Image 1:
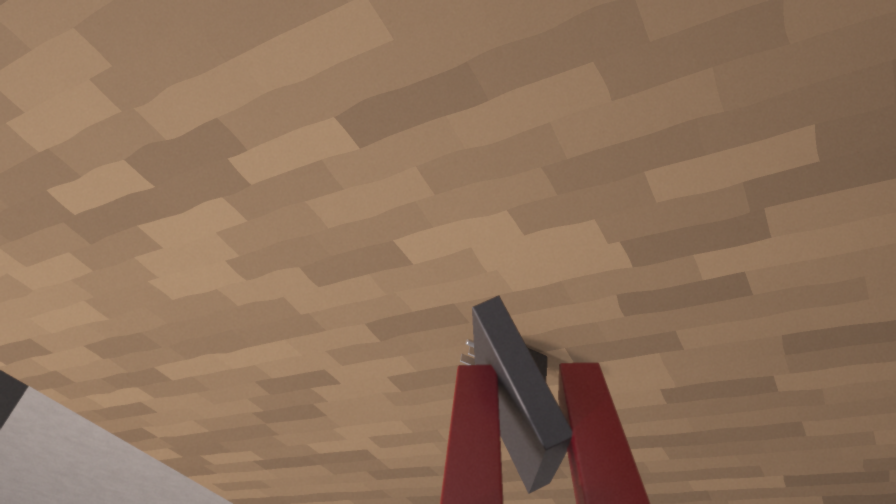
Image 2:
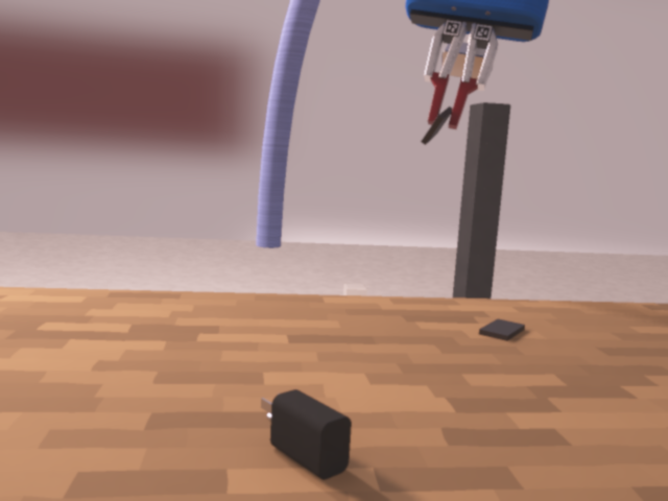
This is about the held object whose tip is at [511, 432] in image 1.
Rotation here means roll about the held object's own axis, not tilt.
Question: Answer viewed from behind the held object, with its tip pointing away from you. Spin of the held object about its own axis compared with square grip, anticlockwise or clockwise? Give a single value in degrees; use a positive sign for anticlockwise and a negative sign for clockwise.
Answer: 24
